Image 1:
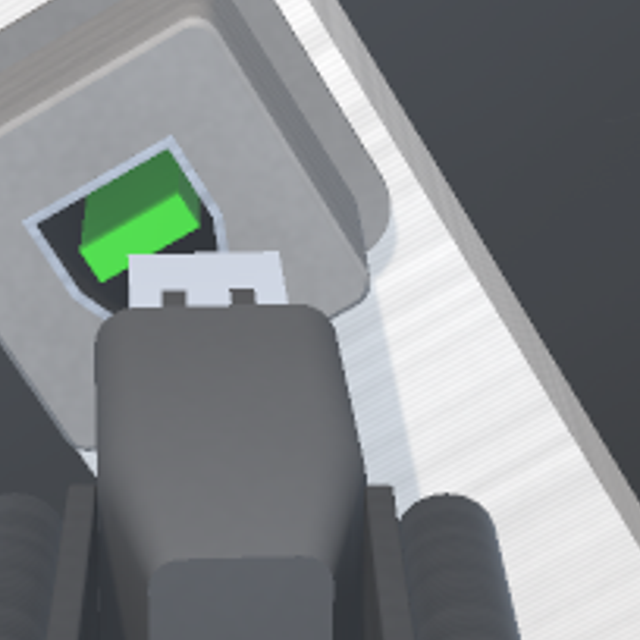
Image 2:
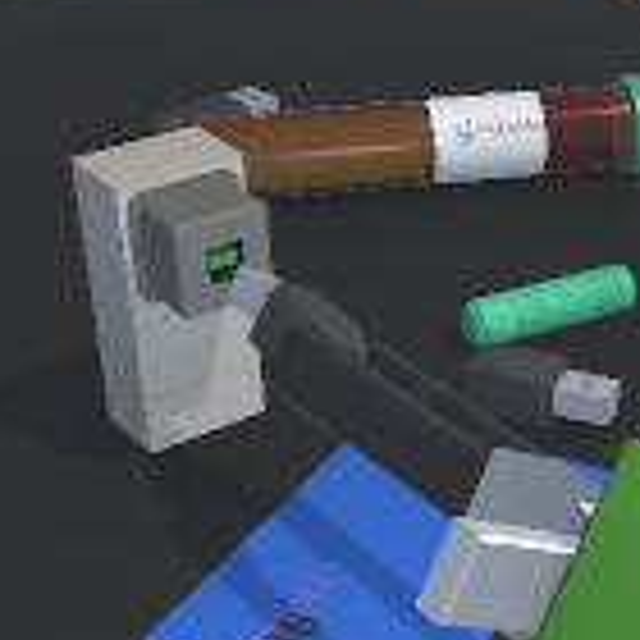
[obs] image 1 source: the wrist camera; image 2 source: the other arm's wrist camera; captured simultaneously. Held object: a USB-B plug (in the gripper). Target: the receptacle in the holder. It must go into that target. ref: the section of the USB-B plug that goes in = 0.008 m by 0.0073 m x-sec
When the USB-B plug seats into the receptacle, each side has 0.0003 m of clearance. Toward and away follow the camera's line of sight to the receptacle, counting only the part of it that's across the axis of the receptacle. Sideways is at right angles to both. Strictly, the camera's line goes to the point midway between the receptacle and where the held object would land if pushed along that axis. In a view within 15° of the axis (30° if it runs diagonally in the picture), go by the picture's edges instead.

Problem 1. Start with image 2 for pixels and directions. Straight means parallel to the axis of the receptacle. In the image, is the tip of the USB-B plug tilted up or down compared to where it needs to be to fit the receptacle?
up
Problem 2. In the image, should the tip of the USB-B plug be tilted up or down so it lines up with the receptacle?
down
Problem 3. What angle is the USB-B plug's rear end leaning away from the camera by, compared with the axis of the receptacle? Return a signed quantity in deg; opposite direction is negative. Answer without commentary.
4
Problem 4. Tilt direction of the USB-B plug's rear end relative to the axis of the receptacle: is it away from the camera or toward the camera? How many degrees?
away, 4 degrees
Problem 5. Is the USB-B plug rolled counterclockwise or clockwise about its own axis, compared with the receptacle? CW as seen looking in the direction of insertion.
clockwise
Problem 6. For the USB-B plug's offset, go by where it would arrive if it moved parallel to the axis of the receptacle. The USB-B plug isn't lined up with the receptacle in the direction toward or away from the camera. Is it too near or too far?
Too far
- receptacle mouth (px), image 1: x=139, y=243
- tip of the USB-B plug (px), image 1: x=203, y=312
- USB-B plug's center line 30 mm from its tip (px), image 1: x=237, y=619
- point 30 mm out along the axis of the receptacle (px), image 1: x=123, y=478
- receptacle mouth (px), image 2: x=225, y=262
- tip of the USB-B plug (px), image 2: x=247, y=286
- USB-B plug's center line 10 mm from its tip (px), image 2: x=276, y=311
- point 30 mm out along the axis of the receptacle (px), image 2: x=315, y=324
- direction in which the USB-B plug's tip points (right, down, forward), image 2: [-0.65, -0.53, 0.55]
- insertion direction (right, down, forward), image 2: [-0.65, -0.46, 0.60]
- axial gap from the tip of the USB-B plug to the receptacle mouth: 4.2 mm
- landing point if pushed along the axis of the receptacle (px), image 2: x=235, y=278
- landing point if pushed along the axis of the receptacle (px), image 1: x=203, y=285
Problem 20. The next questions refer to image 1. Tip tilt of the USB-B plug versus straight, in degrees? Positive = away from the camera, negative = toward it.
-4°
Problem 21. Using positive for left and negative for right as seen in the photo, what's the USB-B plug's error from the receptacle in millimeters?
-3.6 mm
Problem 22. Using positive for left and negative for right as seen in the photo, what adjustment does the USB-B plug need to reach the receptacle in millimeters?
+3.6 mm
